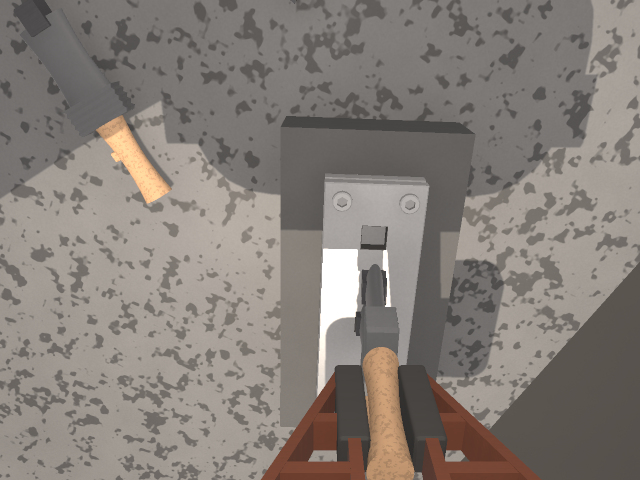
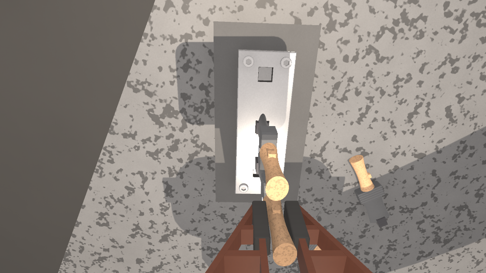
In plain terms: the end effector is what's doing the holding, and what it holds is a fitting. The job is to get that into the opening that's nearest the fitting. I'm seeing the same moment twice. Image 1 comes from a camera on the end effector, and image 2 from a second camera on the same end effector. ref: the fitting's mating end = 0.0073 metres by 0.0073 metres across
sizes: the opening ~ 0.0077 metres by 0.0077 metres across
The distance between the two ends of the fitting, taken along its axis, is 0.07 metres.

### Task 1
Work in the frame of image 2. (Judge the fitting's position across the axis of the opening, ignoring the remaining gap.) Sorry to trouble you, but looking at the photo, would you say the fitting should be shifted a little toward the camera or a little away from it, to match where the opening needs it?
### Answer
away
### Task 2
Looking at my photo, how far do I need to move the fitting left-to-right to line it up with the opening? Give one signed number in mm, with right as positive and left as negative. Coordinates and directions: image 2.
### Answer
-2.1 mm
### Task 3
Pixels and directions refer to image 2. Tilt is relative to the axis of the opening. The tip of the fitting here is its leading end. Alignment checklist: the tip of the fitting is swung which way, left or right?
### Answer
left
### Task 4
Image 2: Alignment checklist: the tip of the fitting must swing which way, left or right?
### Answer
right
